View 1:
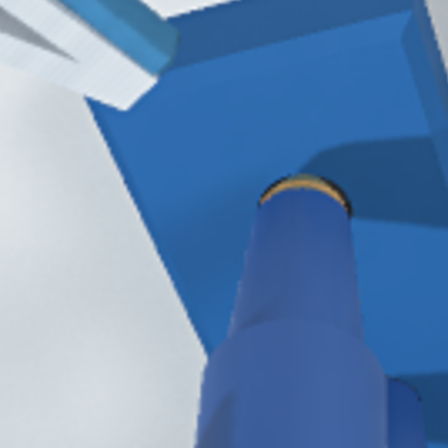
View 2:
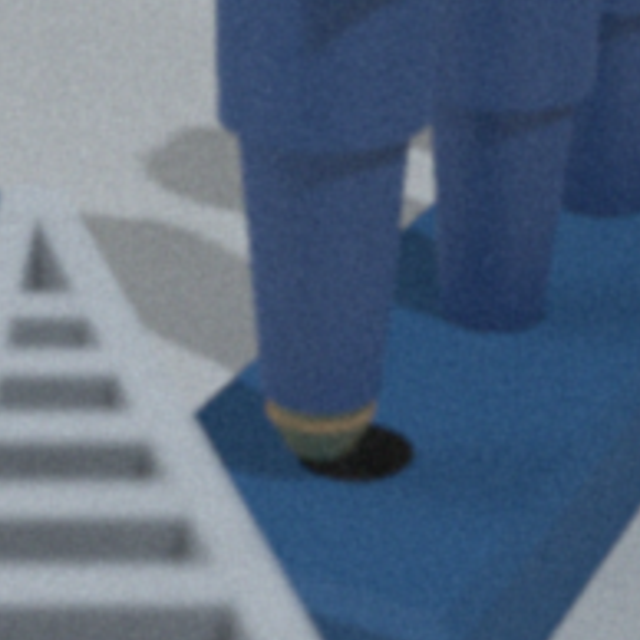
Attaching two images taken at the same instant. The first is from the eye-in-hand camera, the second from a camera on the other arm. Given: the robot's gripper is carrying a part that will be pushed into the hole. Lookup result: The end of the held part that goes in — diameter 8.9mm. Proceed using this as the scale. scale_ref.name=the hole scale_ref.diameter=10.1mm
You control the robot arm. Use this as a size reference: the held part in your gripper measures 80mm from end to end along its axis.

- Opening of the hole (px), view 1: [305, 212]
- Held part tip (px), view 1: [303, 195]
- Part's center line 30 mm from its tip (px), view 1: [293, 396]
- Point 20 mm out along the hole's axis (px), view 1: [296, 333]
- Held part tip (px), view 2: [320, 442]
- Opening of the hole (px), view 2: [355, 451]
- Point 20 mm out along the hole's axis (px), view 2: [357, 237]
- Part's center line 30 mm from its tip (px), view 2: [324, 100]
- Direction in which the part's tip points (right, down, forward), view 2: [0.00, 0.91, 0.41]
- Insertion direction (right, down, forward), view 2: [0.01, 0.90, 0.43]
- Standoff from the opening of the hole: 2.7 mm
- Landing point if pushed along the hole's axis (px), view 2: [320, 470]
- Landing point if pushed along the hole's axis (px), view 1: [304, 180]

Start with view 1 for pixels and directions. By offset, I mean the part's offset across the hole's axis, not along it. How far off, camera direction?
4.2 mm too close to the camera.

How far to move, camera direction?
4.2 mm away from the camera.

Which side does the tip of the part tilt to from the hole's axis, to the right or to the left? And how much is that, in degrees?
Left, 1 deg

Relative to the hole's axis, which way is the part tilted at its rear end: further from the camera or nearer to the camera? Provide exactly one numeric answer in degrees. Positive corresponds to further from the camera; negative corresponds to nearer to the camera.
1
